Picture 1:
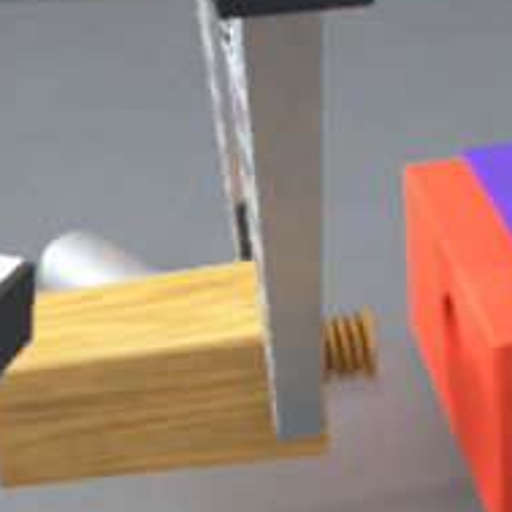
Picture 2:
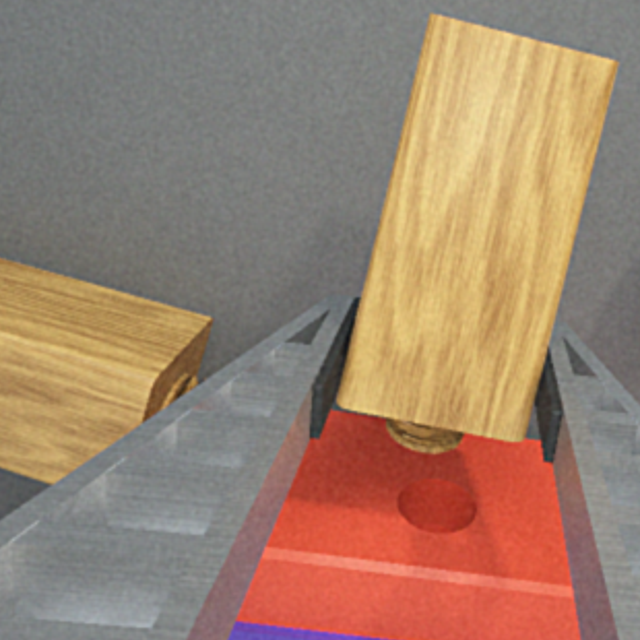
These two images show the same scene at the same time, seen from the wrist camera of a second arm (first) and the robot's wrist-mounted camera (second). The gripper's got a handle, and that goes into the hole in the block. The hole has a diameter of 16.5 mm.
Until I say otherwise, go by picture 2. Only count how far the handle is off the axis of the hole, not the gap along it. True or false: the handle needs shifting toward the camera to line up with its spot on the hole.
False
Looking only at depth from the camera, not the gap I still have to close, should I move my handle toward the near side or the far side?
Toward the far side.
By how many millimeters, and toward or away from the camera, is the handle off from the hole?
3 mm toward the camera.
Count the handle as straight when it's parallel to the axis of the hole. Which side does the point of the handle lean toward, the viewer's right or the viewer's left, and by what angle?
The viewer's left, 3°
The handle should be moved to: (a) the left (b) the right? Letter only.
b
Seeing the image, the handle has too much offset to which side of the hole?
The left
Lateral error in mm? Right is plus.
-5 mm
